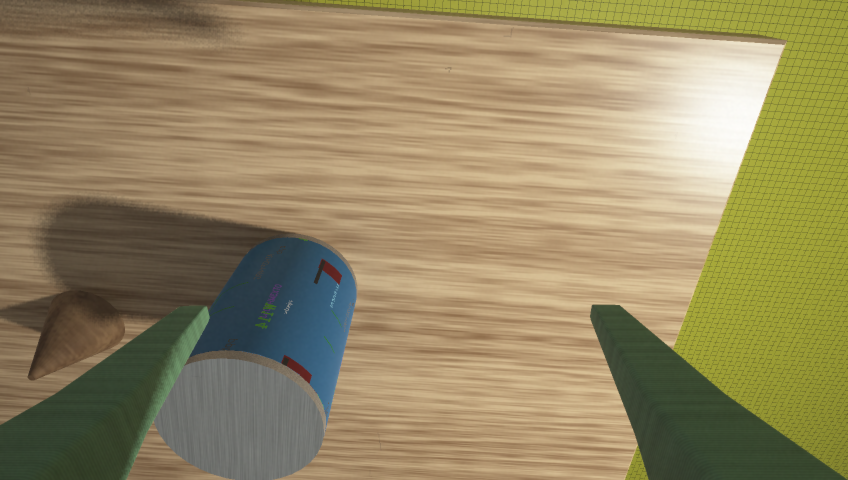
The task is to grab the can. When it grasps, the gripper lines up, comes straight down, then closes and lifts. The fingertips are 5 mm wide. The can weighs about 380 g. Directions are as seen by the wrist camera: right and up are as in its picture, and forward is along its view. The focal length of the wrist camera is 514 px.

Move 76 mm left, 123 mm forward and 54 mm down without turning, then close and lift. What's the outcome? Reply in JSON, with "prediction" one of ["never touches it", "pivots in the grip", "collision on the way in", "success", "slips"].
{"prediction": "success"}

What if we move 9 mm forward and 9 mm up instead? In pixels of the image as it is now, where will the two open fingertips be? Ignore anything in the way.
(222, 276) and (579, 274)

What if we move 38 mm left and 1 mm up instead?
(61, 308) and (441, 307)

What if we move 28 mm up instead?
(208, 202) and (590, 199)

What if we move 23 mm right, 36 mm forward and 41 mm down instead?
(325, 421) and (626, 422)

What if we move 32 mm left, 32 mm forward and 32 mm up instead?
(152, 197) and (458, 195)

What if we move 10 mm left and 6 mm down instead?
(170, 335) and (552, 334)

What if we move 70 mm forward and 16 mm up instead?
(282, 246) and (532, 245)
